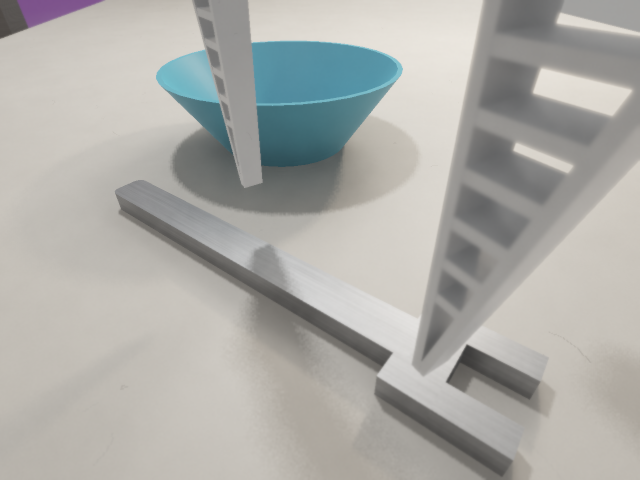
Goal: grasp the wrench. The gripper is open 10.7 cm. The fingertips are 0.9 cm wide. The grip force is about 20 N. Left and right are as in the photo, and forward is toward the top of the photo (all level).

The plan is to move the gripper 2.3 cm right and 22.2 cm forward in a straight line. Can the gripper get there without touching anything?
No.
